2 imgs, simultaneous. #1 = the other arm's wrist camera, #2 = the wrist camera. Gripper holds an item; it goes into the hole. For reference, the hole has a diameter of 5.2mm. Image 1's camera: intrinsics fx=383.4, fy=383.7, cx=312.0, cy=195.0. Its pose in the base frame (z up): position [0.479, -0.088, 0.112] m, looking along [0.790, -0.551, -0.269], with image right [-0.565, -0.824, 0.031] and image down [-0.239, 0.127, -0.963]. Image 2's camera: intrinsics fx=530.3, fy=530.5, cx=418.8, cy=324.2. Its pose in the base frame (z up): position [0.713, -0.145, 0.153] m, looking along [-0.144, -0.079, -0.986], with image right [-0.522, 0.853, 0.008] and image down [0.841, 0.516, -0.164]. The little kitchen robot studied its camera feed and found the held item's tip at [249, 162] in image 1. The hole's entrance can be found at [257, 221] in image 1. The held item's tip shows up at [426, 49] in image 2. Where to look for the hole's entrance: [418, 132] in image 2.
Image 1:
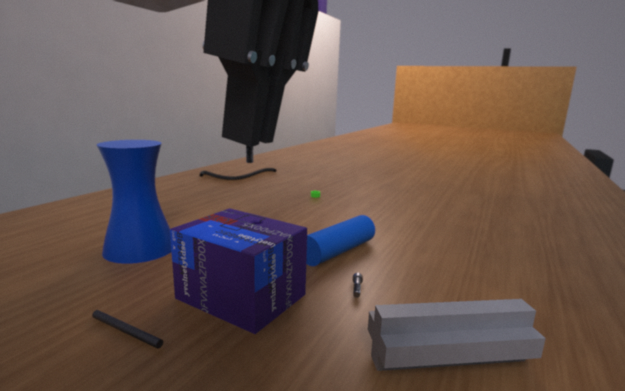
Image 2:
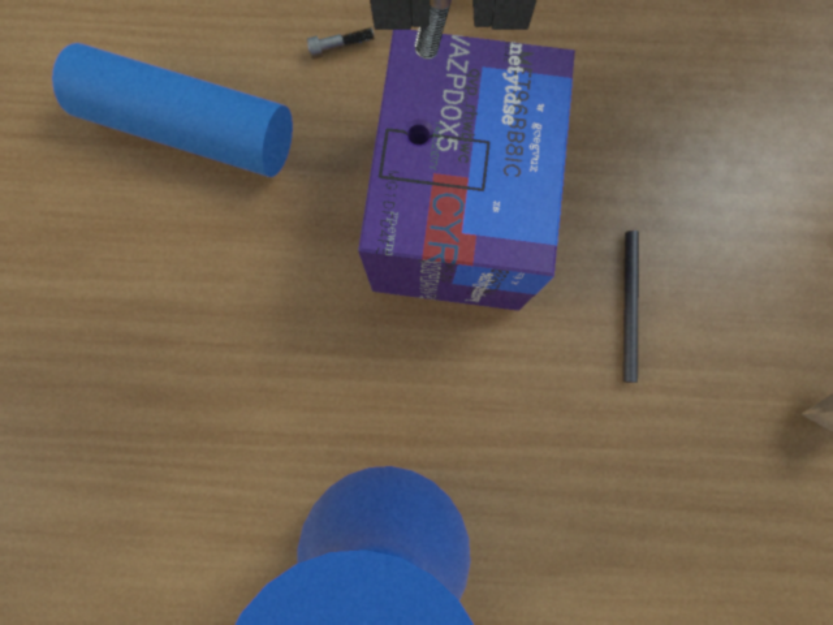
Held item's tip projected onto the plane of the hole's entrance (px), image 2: [423, 147]
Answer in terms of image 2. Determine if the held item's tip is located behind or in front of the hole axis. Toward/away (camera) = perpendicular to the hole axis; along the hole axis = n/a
In front
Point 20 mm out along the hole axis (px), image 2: [419, 78]
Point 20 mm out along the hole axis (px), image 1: [257, 186]
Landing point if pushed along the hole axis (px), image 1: [250, 221]
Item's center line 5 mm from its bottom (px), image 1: [249, 153]
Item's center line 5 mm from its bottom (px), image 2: [432, 26]
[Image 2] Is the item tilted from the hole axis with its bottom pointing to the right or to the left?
Left
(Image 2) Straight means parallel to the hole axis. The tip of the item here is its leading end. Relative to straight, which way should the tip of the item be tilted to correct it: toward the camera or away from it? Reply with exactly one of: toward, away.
away
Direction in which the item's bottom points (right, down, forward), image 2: [-0.17, 0.26, 0.95]
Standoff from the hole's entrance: 3.30 cm
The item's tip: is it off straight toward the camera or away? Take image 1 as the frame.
Away, by 11°.
